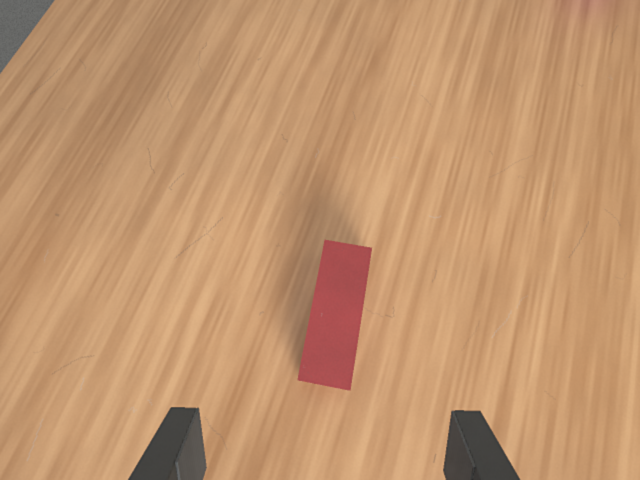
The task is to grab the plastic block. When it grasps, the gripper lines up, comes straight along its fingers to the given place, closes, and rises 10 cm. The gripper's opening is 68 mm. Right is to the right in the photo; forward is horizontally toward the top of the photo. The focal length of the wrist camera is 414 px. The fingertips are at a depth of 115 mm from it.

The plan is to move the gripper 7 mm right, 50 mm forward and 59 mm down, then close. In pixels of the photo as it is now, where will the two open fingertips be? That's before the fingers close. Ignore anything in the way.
[265, 300] and [415, 301]

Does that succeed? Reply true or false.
true

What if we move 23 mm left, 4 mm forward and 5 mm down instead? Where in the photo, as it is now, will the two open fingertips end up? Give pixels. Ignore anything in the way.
[130, 421] and [361, 424]

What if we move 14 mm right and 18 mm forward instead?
[255, 371] and [487, 373]

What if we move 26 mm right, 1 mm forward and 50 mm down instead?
[304, 421] and [477, 423]

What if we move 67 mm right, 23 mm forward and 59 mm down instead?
[402, 365] and [561, 366]

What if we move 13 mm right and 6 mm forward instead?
[249, 414] and [489, 416]

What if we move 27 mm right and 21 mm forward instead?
[300, 361] and [531, 363]

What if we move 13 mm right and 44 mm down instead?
[270, 424] and [449, 426]
